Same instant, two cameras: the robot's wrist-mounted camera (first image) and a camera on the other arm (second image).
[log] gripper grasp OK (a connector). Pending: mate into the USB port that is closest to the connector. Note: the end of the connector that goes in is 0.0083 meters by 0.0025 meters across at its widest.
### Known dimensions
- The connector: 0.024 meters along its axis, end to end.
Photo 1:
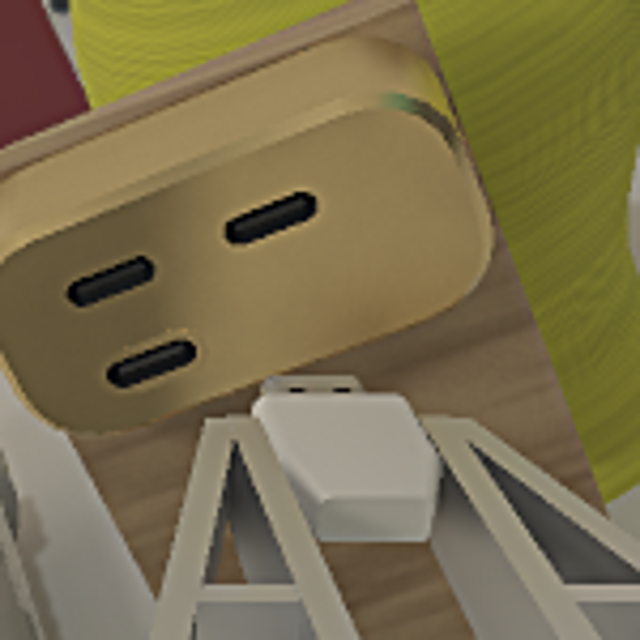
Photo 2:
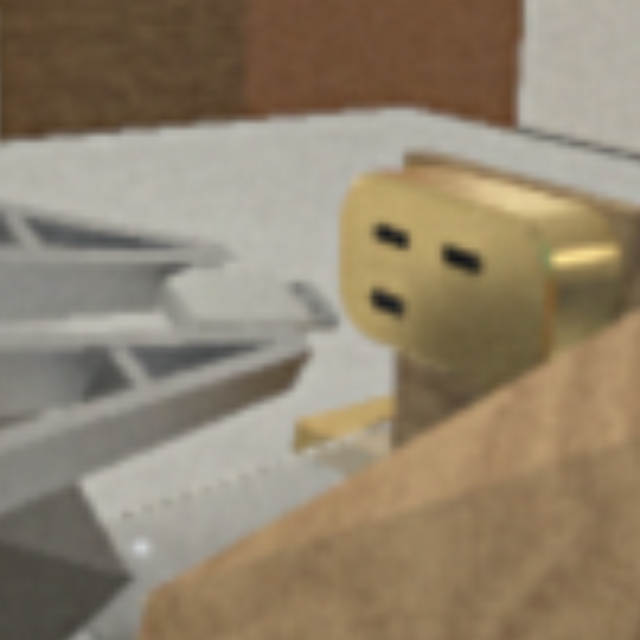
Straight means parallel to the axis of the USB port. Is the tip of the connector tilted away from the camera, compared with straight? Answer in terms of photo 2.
Yes
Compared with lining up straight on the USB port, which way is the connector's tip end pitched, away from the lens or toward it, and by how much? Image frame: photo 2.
Away from the lens, 10°
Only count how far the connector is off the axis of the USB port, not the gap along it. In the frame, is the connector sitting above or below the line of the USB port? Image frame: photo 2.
Below
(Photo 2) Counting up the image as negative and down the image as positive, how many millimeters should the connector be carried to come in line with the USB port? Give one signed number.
-3 mm
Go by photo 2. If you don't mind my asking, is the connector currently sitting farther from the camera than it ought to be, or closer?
farther
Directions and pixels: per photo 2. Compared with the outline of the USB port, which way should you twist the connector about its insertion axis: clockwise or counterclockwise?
Twist it counterclockwise.
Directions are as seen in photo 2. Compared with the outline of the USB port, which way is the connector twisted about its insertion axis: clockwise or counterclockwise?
It's twisted clockwise.
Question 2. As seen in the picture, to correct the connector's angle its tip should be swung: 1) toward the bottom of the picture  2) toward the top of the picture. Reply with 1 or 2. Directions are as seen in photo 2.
2
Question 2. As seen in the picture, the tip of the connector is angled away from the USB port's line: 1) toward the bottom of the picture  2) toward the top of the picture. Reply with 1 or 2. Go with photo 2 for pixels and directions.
1
